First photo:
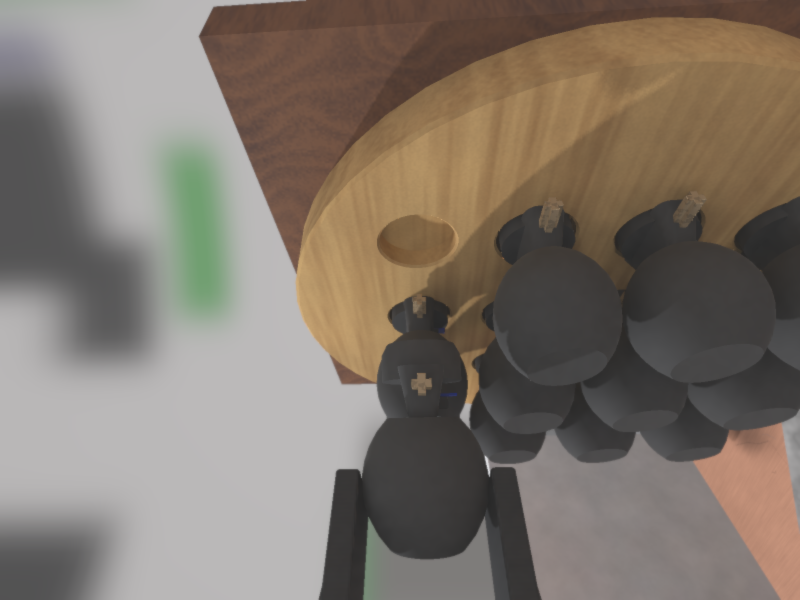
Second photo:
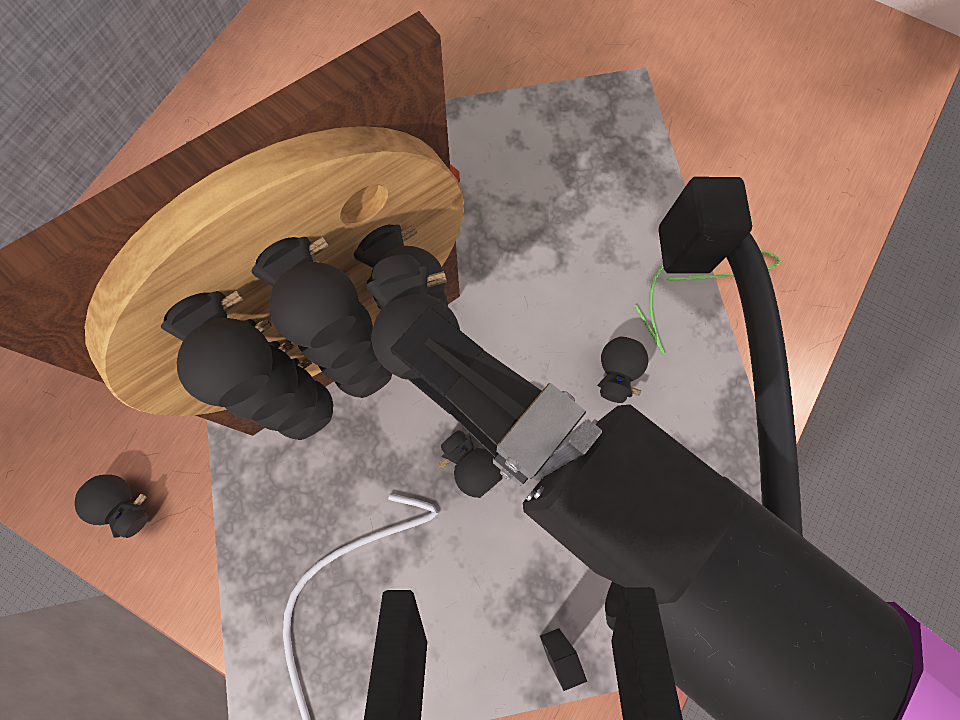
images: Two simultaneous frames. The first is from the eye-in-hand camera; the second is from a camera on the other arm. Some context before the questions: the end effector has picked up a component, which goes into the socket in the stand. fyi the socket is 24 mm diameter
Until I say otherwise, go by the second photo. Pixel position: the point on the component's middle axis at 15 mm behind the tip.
[403, 295]
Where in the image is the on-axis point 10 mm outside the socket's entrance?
[376, 221]
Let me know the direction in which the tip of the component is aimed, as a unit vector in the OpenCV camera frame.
[-0.31, -0.92, 0.24]
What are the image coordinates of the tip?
[394, 265]
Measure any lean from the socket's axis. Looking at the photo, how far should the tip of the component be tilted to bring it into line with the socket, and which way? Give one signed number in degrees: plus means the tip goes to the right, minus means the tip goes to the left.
-18°
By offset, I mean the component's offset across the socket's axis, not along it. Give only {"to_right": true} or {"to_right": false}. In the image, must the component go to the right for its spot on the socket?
{"to_right": true}
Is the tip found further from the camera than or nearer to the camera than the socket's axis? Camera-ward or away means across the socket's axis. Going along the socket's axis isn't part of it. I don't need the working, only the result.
nearer
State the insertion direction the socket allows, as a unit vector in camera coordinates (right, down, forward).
[-0.59, -0.78, 0.21]
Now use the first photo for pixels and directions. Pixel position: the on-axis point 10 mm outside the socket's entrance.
[418, 268]
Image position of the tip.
[420, 345]
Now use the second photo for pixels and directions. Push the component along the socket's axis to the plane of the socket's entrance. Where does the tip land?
[354, 211]
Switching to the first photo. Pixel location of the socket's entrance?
[417, 243]
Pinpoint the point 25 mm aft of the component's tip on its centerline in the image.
[423, 438]
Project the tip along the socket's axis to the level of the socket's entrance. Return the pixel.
[417, 254]
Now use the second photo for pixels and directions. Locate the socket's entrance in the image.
[364, 205]
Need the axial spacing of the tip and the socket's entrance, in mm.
33
